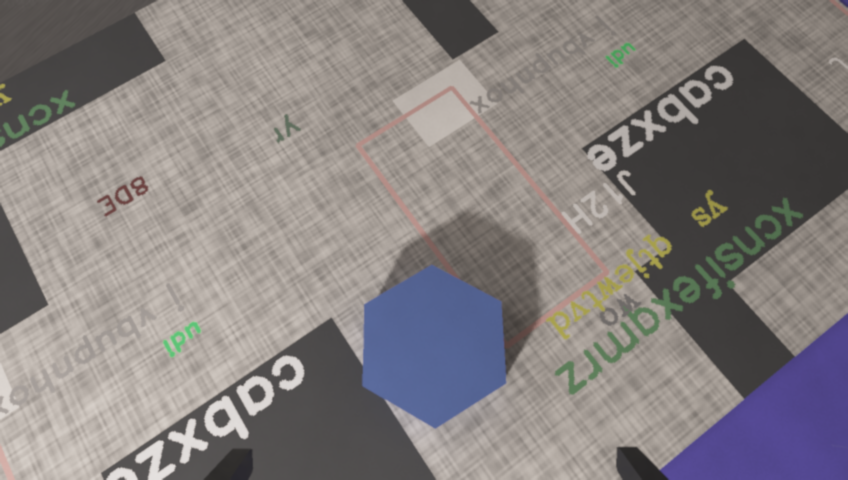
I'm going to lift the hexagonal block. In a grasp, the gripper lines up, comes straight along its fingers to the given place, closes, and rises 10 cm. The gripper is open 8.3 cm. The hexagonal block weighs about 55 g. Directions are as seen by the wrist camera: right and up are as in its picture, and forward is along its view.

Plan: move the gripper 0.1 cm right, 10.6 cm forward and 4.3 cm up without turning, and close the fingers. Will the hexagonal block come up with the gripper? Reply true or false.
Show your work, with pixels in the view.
Open fingertips: (334, 256) and (527, 254)
Their height above the table: 3.0 cm
Way in: clear.
Between the pads: nothing. They close 2.3 cm to the side of it.
Answer: false

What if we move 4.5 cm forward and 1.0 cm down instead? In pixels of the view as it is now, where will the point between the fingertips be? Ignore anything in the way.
(431, 429)

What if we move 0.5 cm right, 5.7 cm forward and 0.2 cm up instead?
(446, 382)

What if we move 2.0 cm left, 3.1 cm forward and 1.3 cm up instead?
(361, 367)

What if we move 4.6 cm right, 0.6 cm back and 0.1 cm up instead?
(646, 464)

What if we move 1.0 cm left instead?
(388, 457)

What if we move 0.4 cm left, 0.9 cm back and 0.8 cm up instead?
(414, 440)
